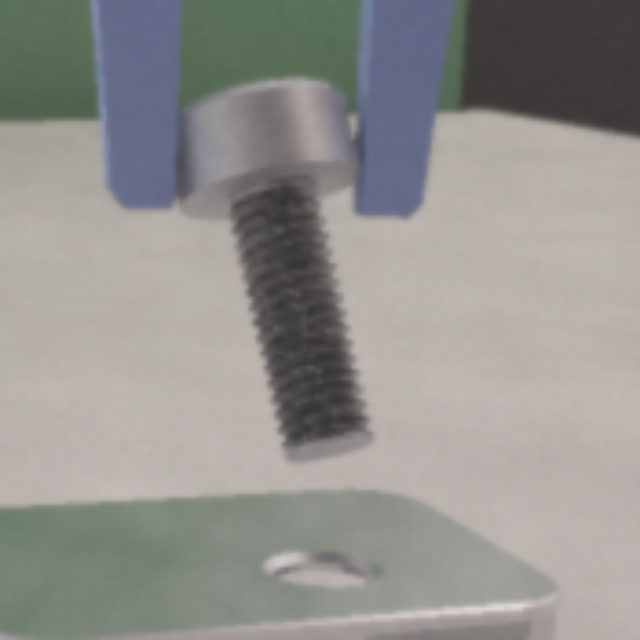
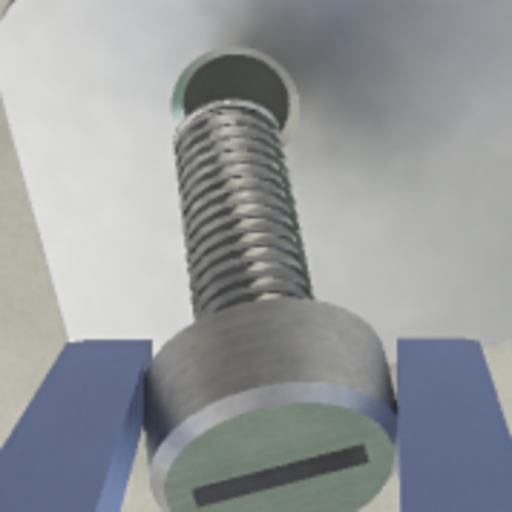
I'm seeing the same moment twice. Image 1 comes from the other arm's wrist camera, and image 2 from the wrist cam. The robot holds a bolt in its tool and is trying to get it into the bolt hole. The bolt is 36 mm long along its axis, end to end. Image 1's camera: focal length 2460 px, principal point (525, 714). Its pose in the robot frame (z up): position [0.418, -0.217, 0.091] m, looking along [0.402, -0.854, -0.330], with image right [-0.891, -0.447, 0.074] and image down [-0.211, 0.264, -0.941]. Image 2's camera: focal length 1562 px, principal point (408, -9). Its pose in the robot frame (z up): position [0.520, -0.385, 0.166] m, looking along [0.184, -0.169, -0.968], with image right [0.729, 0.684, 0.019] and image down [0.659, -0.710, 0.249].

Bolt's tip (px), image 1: (330, 451)
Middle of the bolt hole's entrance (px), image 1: (324, 568)
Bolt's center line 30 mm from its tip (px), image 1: (264, 165)
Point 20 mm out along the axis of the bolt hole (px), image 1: (333, 379)
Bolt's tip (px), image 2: (226, 136)
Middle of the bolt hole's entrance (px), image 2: (235, 108)
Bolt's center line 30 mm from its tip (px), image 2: (269, 408)
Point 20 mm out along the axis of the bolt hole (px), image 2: (215, 182)
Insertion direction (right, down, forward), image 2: [-0.02, -0.25, 0.97]
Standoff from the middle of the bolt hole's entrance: 12.9 mm
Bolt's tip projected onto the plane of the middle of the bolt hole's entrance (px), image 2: (238, 92)
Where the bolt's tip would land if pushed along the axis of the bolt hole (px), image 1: (324, 573)

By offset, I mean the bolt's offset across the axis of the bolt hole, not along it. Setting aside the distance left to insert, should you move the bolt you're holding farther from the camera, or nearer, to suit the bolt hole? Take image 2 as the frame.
Farther

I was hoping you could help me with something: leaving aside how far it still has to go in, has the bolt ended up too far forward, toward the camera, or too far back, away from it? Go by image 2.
forward

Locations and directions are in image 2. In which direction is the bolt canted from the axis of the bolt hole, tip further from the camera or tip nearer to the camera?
Nearer

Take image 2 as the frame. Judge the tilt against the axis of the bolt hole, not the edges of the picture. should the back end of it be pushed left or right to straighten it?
left

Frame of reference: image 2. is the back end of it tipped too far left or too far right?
right
